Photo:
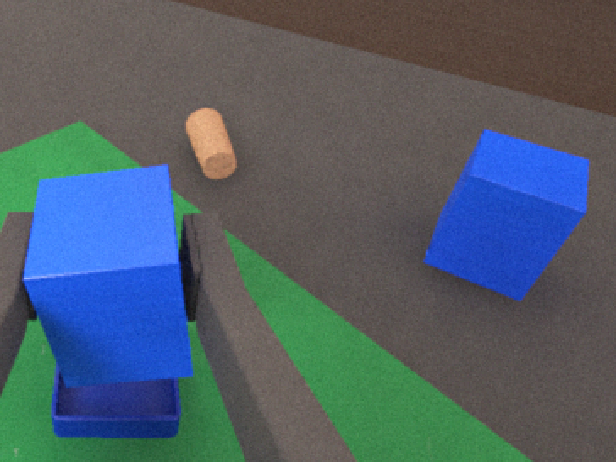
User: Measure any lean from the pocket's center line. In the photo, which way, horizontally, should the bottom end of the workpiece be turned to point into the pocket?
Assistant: Left
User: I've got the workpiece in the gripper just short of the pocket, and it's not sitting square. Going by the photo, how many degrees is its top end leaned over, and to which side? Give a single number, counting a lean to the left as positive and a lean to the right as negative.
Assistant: 9.6°
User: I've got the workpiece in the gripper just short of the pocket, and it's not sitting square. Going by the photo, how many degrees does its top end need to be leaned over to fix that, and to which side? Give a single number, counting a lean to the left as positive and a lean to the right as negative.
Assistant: -9.6°
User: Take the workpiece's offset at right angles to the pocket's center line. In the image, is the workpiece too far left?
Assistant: No
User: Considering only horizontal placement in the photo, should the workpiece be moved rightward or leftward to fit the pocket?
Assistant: It should be moved leftward.
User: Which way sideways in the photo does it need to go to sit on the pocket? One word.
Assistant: left
